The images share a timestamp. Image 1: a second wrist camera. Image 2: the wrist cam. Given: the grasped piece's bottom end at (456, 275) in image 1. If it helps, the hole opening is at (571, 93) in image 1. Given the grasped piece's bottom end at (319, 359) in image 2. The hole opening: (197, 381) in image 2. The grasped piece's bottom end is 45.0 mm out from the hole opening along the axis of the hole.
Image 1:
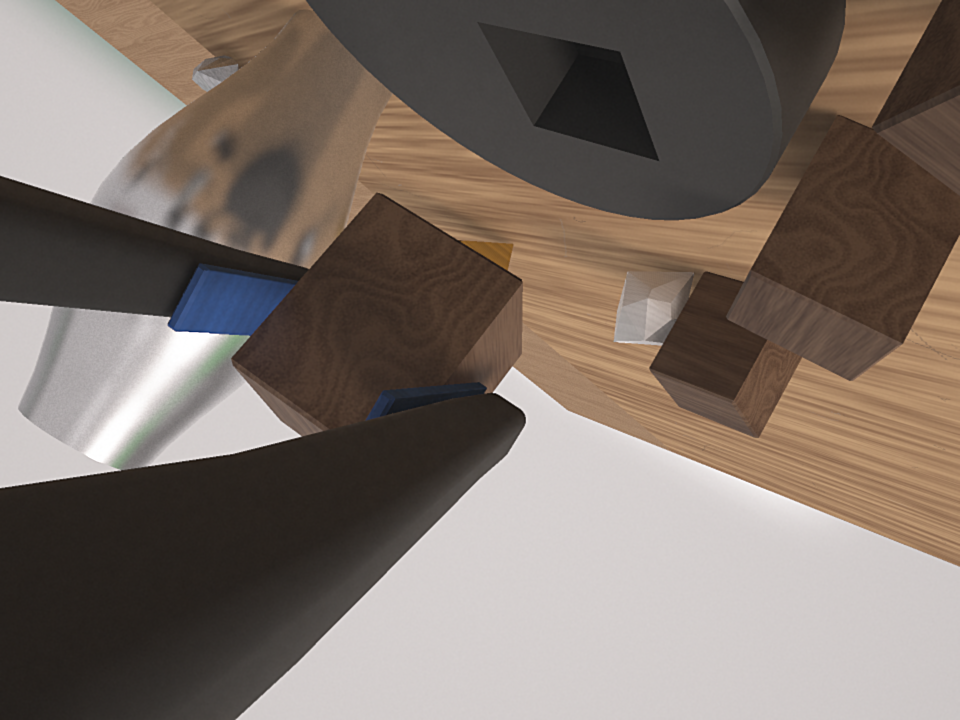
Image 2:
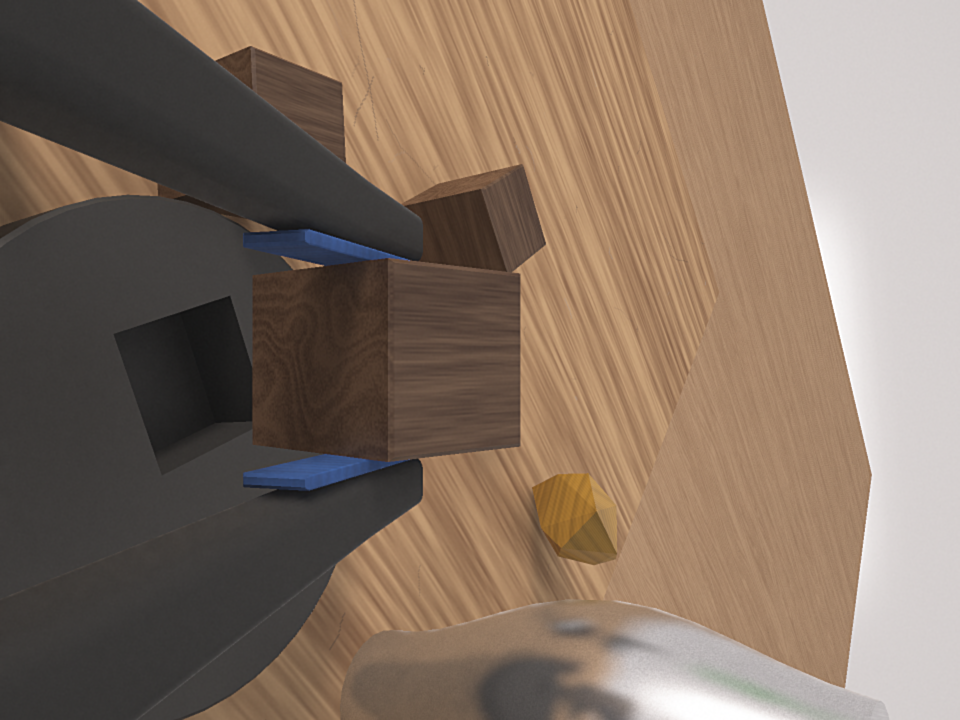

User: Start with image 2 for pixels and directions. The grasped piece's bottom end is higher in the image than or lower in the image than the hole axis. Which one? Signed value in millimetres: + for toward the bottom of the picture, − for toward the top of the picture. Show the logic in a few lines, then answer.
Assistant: Leading end at (319, 359), hole at (197, 381)
Gap along the axis ≈ 45.0 mm
Pushed straight in, it lands at (175, 373)
Its miss has a component of 9.4 px toward the top of the picture
Scale that way ≈ 4.42 px/mm
Offset = 9.4 / 4.42 = 2.1 mm
So: -2.1

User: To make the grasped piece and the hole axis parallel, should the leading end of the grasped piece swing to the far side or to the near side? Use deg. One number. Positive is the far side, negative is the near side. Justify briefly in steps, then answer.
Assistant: Leading end at (319, 359)
30 mm back along its center line: (426, 359)
If it were straight, that would be at (444, 348)
The difference has a component of 16.9 px to the near side
At about 3.55 px/mm, that's 16.9 / 3.55 = 4.8 mm
Its tail end leans asin(4.8 / 30) = 9° that way, so its leading end points to the far side
So: -9

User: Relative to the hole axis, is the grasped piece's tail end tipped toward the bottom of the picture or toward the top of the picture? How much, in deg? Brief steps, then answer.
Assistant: Leading end at (319, 359)
30 mm back along its center line: (426, 359)
If it were straight, that would be at (444, 348)
The difference has a component of 10.2 px toward the bottom of the picture
At about 5.87 px/mm, that's 10.2 / 5.87 = 1.7 mm
Its tail end leans asin(1.7 / 30) = 3° that way, so its leading end points toward the top of the picture
So: 3° down

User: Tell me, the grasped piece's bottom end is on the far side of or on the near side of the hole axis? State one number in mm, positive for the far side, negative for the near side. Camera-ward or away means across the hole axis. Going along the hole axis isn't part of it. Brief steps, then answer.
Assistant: Image 2: leading end at (319, 359), hole at (197, 381)
Image 1: leading end at (456, 275), hole at (571, 93)
Let g be the gap along the axis, d the offset away from image 2's camera, and s the offset downward in image 2
s ≈ -2.1 mm
In image 2 it looks 22.5 mm out along the axis: 0.6 g + 0.8 d + 0.01 s = 22.5
In image 1 it looks 37.4 mm out along the axis: 0.89 g + 0.42 d + 0.17 s = 37.4
Solving: g = 45.1 mm, d = -5.7 mm
So: -5.7

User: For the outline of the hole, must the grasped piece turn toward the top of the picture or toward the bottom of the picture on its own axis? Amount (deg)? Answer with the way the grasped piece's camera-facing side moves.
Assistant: 18° down
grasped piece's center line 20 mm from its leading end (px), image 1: (389, 358)
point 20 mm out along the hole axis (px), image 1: (519, 175)
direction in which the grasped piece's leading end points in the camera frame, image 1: [0.58, -0.76, 0.28]
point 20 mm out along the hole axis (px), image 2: (256, 376)
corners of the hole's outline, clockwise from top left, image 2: (113, 333), (230, 295), (268, 420), (161, 475)
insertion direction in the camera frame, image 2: [-0.83, 0.07, 0.56]
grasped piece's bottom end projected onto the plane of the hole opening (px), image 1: (578, 80)
